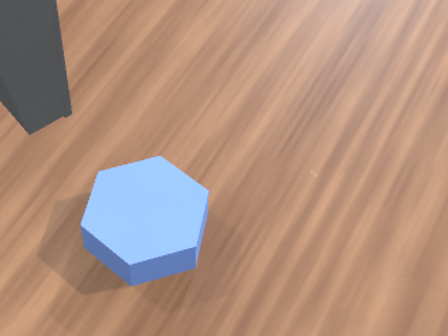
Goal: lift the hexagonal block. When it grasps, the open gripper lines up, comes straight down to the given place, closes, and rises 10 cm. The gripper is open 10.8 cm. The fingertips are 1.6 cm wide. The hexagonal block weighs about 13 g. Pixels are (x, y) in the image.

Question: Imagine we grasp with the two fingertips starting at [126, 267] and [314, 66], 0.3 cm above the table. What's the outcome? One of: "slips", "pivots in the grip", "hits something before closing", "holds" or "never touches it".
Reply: hits something before closing
